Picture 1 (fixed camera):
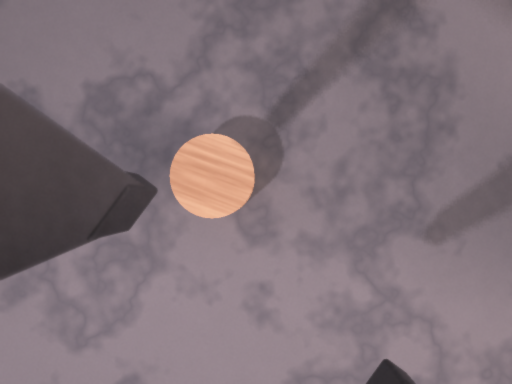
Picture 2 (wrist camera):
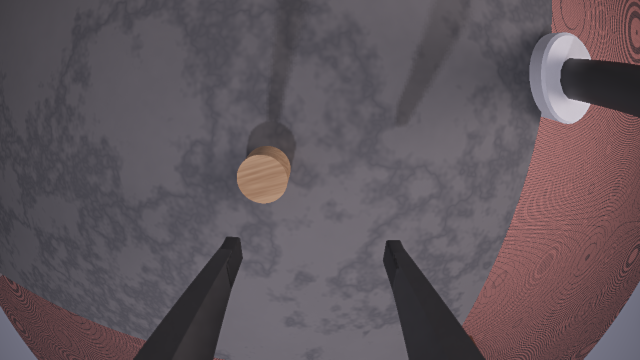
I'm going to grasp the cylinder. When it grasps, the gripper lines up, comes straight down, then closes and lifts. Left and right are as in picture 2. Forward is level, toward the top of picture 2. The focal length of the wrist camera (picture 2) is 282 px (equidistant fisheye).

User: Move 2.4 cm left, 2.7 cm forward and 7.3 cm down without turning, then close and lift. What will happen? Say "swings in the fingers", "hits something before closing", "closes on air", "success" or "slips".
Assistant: success
